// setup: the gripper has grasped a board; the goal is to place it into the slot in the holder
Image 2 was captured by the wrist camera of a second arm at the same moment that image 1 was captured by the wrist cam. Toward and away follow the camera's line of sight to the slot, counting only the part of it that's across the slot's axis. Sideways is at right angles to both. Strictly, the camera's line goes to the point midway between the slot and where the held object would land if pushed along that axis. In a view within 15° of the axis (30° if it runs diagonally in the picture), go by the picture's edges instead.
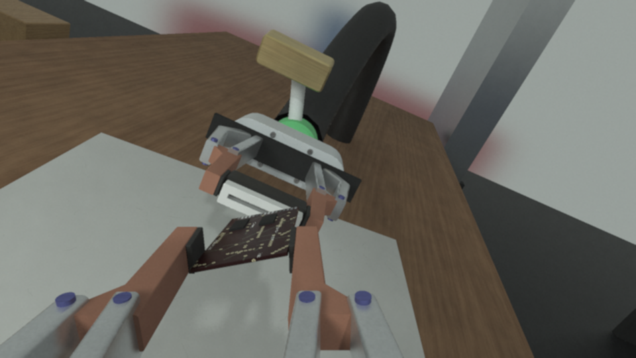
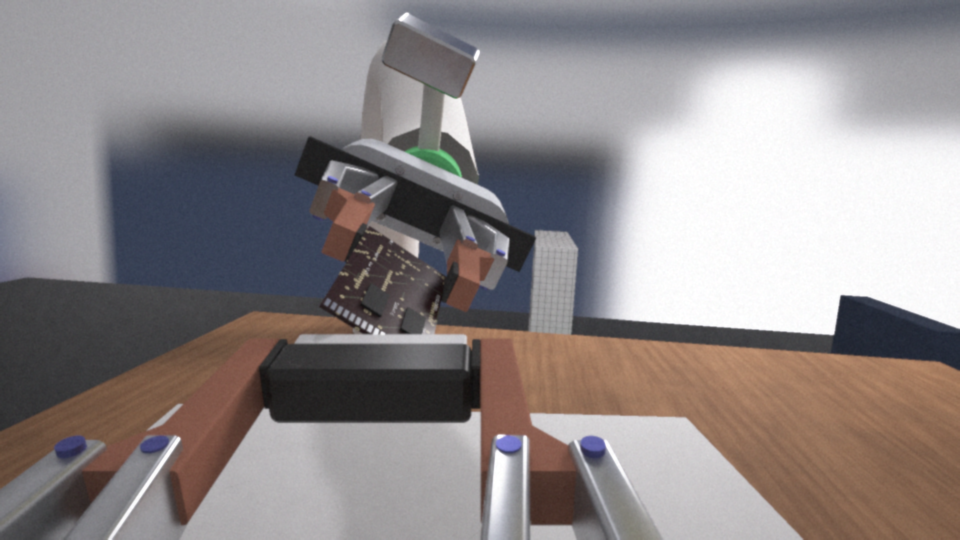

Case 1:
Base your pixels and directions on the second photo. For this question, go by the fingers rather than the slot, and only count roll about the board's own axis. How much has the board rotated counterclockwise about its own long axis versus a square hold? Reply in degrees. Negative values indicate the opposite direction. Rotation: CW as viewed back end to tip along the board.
11.1
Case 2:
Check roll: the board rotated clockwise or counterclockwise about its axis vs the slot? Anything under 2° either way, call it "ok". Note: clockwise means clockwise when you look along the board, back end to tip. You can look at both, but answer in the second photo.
Counterclockwise
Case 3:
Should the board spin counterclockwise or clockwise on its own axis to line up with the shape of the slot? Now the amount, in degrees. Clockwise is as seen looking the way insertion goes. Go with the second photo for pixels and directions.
Clockwise, 36.1°
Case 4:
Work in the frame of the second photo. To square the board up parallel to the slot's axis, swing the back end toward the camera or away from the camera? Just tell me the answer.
Away
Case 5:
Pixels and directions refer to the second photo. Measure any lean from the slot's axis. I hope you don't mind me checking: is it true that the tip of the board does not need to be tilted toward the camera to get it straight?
No
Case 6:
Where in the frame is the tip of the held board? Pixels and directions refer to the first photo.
(265, 214)
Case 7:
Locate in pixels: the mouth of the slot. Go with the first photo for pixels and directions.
(259, 210)
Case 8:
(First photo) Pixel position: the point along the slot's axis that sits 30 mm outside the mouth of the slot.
(248, 233)
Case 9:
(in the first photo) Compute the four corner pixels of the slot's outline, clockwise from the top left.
(228, 194), (291, 221), (289, 225), (227, 198)
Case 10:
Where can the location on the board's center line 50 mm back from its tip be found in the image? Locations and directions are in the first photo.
(245, 249)
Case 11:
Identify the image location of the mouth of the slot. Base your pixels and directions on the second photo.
(384, 353)
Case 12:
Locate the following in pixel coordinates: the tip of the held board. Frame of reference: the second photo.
(374, 338)
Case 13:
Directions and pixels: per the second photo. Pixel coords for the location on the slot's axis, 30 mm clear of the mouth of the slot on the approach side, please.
(399, 310)
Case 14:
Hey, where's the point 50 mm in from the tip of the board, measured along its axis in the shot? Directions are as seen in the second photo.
(402, 266)
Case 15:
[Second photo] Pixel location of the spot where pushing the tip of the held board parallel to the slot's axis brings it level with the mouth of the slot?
(370, 347)
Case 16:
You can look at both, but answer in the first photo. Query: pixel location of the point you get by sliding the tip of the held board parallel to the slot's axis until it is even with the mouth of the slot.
(267, 210)
